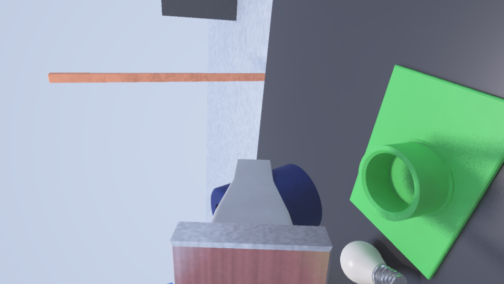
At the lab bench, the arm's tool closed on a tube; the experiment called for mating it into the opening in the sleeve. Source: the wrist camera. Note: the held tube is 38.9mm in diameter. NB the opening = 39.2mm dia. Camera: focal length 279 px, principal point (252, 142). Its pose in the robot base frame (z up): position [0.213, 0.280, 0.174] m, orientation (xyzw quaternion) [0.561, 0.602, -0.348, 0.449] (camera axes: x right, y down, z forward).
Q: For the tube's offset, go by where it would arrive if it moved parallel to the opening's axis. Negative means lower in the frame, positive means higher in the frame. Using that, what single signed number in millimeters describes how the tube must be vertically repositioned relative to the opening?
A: -1.0 mm
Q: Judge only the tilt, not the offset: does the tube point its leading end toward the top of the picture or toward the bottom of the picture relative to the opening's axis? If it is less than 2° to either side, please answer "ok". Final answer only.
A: Up
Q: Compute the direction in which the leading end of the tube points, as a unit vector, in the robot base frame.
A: [-0.14, -0.10, -0.98]
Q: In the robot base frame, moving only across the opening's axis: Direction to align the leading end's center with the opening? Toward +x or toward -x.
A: +x
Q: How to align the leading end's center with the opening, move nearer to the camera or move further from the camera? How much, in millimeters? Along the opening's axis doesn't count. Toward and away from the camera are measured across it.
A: Further, 0.6 mm
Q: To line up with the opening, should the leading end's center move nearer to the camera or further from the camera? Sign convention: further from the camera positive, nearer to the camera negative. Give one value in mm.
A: 0.6
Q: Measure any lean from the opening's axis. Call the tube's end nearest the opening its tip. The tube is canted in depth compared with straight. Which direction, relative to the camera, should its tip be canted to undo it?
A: Toward the camera
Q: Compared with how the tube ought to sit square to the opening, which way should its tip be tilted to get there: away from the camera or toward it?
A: Toward it
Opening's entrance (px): (385, 182)
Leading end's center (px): (298, 196)
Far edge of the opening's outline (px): (364, 186)
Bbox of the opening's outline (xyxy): [363, 153, 411, 213]
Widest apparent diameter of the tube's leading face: 70 px
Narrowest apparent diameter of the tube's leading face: 35 px
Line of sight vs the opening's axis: 45°
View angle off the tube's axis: 59°
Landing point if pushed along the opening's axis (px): (385, 181)
